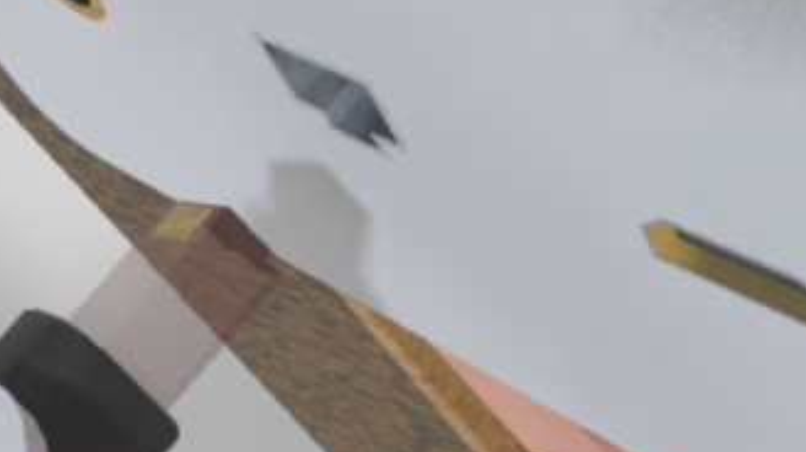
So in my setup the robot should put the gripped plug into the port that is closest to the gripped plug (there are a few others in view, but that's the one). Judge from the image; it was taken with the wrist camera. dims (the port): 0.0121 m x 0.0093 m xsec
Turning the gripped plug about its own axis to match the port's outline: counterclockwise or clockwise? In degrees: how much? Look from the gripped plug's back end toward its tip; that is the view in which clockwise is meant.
clockwise, 26°

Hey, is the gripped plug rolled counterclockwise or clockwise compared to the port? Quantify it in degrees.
counterclockwise, 26°

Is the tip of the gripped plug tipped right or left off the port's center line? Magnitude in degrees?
0°

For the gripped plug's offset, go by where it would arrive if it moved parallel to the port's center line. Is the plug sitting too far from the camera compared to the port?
Yes

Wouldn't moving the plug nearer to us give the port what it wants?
Yes

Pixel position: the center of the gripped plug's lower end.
[227, 229]

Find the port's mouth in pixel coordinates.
[329, 91]

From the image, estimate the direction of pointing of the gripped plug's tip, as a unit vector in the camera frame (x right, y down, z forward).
[0.66, -0.75, 0.05]

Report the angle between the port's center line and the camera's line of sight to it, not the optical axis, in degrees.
72°

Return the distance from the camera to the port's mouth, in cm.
13.9 cm

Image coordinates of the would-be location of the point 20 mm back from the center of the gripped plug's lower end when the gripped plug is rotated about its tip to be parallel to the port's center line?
[64, 414]
